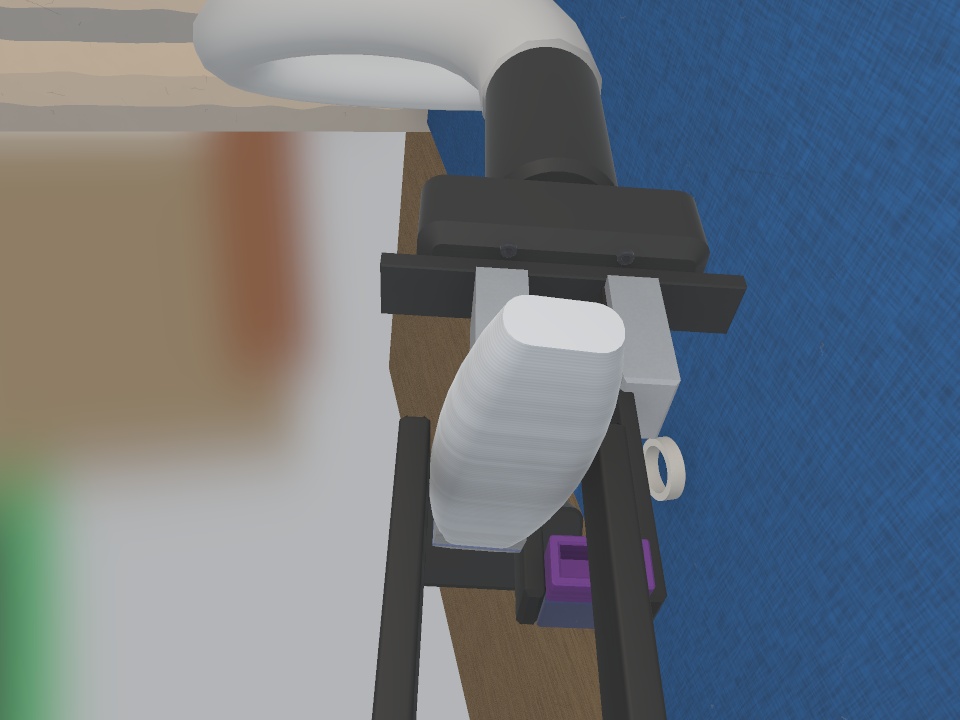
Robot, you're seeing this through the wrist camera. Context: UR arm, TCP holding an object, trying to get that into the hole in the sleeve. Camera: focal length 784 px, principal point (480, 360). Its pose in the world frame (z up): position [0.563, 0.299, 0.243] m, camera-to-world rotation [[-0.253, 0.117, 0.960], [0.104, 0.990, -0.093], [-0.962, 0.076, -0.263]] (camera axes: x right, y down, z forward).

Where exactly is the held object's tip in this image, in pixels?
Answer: (473, 541)

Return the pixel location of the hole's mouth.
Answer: (602, 560)

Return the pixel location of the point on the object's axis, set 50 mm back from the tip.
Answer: (528, 410)

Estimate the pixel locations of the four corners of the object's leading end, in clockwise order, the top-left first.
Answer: (451, 531), (495, 535), (495, 551), (450, 548)

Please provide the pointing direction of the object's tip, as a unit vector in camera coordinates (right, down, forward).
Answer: [-0.16, 0.56, 0.81]

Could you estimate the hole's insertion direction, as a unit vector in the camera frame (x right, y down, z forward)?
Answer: [-0.08, 0.63, 0.78]

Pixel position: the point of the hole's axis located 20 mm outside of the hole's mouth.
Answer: (623, 514)

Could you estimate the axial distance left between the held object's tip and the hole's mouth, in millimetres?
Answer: 8 mm

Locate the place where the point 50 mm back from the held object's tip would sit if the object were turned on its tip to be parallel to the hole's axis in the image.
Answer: (498, 385)

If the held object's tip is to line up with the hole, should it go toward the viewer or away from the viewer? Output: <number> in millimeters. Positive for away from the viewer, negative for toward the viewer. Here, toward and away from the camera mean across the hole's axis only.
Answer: 9

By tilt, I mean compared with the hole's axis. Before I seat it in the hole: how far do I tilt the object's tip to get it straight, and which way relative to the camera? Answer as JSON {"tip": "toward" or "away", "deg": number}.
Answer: {"tip": "toward", "deg": 3}

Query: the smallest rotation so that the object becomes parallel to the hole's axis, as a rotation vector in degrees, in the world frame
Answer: [-2, 3, 5]

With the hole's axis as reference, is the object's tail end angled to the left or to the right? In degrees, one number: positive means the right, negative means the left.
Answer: 6

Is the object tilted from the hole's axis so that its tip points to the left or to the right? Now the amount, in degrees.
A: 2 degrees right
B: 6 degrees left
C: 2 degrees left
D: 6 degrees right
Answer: B

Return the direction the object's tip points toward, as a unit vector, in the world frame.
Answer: [0.89, 0.46, -0.02]
